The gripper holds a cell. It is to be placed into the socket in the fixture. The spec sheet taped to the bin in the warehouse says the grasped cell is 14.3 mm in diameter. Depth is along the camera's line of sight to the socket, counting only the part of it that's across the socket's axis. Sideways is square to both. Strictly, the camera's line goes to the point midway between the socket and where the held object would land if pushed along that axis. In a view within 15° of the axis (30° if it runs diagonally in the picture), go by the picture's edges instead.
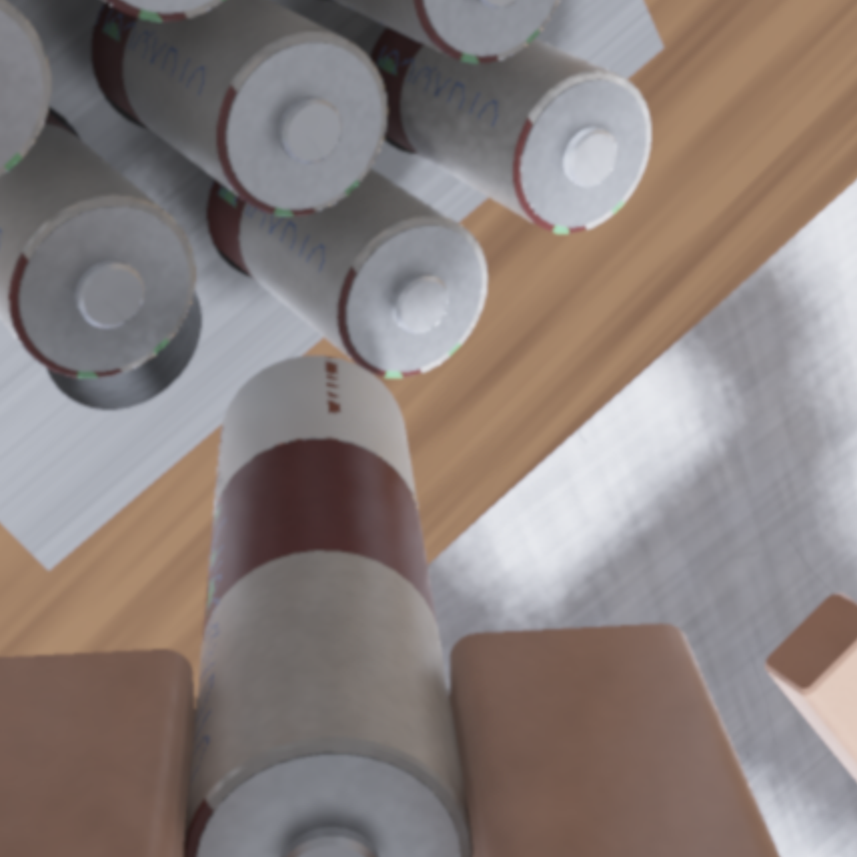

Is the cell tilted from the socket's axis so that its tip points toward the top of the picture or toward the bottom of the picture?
up
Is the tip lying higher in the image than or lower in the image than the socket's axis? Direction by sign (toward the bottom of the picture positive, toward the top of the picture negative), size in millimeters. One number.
-4.9
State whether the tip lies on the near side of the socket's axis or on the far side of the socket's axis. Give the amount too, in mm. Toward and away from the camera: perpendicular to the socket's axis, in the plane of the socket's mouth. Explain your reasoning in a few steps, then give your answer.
Tip at [313, 438], socket at [124, 333]
Gap along the axis ≈ 29.8 mm
Pushed straight in, it lands at [164, 297]
Its miss has a component of 2.4 px to the far side
Scale that way ≈ 9.33 px/mm
Offset = 2.4 / 9.33 = 0.3 mm
So: far side, 0.3 mm
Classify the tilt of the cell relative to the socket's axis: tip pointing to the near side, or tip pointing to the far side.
far side
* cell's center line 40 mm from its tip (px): [324, 744]
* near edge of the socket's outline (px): [70, 281]
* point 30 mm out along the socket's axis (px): [267, 483]
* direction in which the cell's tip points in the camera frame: [-0.08, -0.35, 0.93]
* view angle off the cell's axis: 25°
